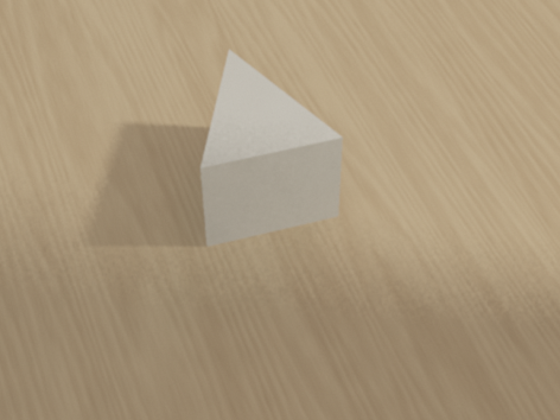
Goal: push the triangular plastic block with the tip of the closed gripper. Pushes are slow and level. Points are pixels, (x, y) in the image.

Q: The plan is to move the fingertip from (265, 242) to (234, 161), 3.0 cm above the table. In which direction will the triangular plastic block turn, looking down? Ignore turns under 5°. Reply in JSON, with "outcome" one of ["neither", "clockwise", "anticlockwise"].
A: {"outcome": "clockwise"}
